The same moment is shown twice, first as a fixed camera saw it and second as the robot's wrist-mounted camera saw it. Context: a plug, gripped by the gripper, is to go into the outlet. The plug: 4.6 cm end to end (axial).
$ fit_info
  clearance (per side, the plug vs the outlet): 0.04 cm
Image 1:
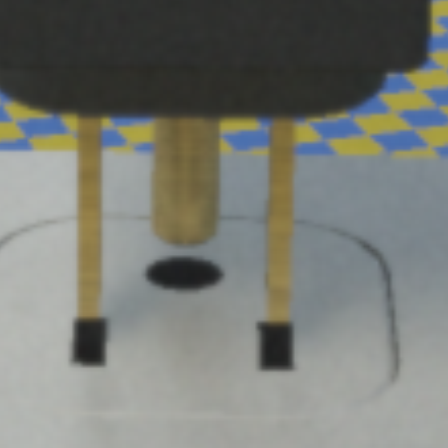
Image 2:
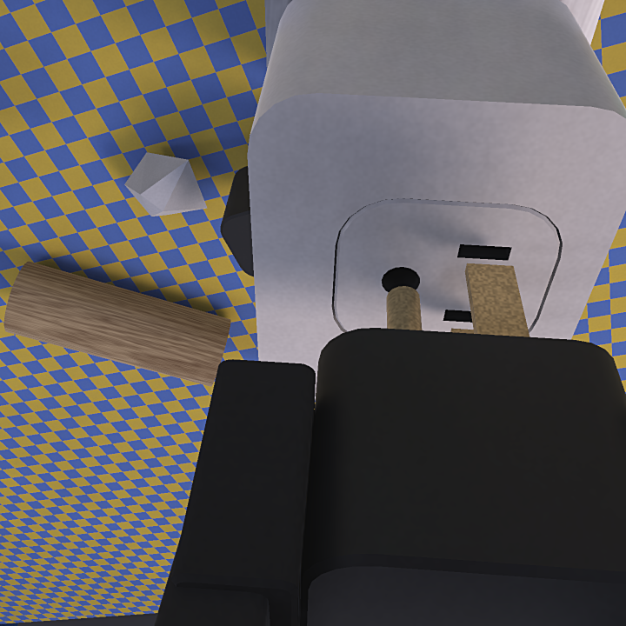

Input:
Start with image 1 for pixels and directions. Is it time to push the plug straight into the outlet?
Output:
Yes. It's lined up and straight, so push it straight in.
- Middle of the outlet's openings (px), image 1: (183, 310)
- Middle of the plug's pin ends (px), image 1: (183, 271)
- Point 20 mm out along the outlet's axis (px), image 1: (187, 44)
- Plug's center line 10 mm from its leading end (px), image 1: (185, 139)
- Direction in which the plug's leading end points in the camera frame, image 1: [0.04, 0.91, 0.41]
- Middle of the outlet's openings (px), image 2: (440, 283)
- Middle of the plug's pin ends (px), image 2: (443, 298)
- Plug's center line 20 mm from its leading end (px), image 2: (456, 409)
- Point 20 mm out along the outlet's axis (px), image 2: (451, 389)
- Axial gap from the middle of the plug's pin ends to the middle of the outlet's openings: 3.1 mm
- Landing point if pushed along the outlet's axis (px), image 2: (442, 283)
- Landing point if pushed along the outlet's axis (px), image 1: (183, 311)
